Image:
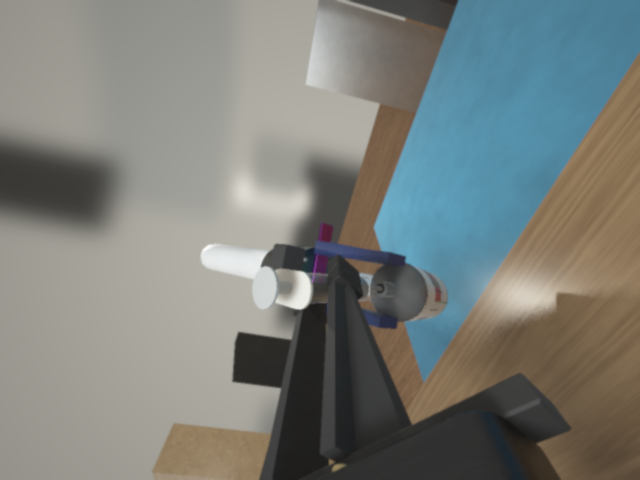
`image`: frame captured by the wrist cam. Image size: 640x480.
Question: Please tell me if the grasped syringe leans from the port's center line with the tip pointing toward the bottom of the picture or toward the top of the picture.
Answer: up

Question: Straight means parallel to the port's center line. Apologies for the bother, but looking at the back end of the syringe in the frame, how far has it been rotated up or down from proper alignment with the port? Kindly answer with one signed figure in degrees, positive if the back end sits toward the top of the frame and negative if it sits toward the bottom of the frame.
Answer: -4°

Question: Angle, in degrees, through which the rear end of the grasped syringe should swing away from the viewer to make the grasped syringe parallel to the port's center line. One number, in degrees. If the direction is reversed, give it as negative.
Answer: -7

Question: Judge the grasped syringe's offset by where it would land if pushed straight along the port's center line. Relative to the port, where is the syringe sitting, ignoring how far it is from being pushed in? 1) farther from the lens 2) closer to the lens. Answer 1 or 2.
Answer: 2
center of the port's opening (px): (379, 288)
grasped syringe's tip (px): (380, 288)
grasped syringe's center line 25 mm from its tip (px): (361, 288)
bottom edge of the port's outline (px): (379, 293)
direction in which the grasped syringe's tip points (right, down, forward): [0.69, 0.15, 0.71]
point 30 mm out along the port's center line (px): (362, 286)
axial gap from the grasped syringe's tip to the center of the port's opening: 2.5 mm
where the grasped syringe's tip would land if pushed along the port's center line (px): (381, 289)
